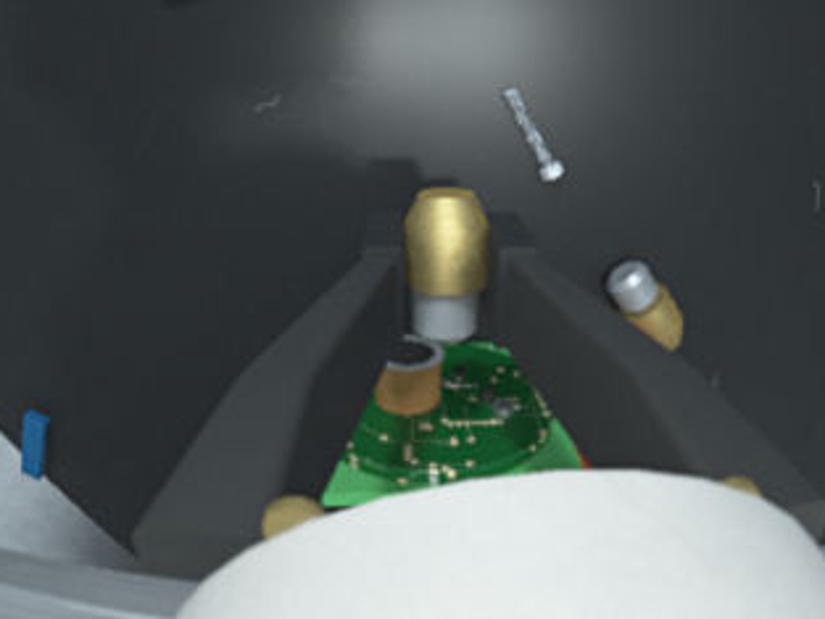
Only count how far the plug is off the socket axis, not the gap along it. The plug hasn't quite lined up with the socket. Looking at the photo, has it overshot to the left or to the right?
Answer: It has overshot to the right.
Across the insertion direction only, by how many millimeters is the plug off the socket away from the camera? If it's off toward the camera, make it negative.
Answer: -22.8 mm
